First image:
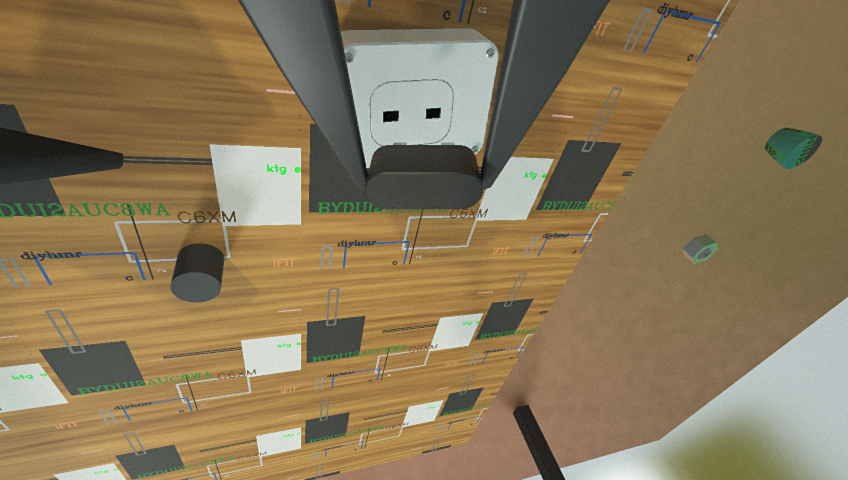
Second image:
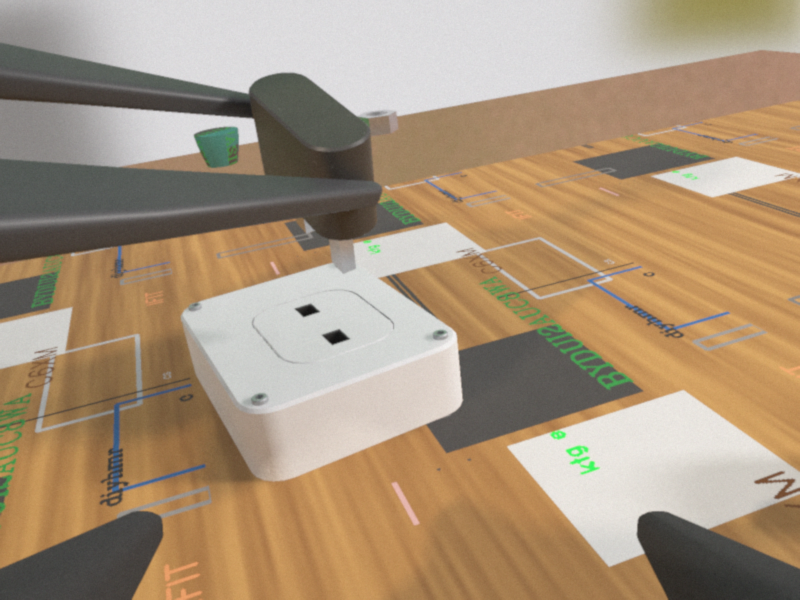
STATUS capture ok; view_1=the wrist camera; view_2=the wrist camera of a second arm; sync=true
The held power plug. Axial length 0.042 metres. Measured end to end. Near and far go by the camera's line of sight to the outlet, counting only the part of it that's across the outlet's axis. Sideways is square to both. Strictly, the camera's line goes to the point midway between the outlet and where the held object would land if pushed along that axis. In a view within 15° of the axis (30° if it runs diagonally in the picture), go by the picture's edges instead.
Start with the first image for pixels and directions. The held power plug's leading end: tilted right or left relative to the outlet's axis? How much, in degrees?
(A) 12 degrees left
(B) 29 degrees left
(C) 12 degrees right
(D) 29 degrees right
C
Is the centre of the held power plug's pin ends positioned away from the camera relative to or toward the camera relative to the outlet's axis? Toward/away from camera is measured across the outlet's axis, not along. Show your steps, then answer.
The first image: leading end at (424, 145), outlet at (412, 114)
The second image: leading end at (325, 246), outlet at (320, 323)
Let g be the gap along the axis, d the offset away from the first image's camera, and s the offset to the right in the first image
s ≈ -2.8 mm
In the first image it looks 14.5 mm out along the axis: 0.48 g + 0.88 d + 0.01 s = 14.5
In the second image it looks 20.9 mm out along the axis: 0.9 g + 0.32 d + 0.29 s = 20.9
Solving: g = 22.6 mm, d = 4.2 mm
Answer: Away
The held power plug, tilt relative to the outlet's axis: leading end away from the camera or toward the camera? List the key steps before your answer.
Leading end at (424, 145)
30 mm back along its center line: (424, 176)
If it were straight, that would be at (444, 181)
The difference has a component of 12.3 px toward the camera
At about 1.93 px/mm, that's 12.3 / 1.93 = 6.4 mm
Its rear end leans asin(6.4 / 30) = 12° that way, so its leading end points away from the camera
Answer: Away
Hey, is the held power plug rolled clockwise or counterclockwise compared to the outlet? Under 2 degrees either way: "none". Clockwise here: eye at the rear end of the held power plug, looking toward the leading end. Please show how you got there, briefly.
Across its leading end, its midline runs from (393, 145) to (454, 145)
Matched to the outlet, that would run from (393, 144) to (454, 147)
So it's rolled about 3° counterclockwise
Answer: Counterclockwise
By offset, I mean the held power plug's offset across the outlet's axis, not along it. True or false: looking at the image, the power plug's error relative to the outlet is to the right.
False
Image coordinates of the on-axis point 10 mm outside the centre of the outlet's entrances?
(417, 123)
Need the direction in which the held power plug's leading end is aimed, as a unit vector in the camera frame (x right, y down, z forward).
[0.00, -0.61, 0.79]
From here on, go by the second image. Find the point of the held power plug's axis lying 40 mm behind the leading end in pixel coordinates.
(307, 115)
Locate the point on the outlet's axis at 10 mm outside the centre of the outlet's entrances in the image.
(315, 291)
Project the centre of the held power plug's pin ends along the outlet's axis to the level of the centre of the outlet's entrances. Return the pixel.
(337, 318)
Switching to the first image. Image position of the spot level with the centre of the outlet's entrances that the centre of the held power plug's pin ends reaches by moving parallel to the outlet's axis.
(411, 124)
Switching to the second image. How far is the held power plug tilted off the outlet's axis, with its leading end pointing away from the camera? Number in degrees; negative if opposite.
+17
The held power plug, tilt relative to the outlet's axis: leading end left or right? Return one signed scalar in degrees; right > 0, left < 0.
-1
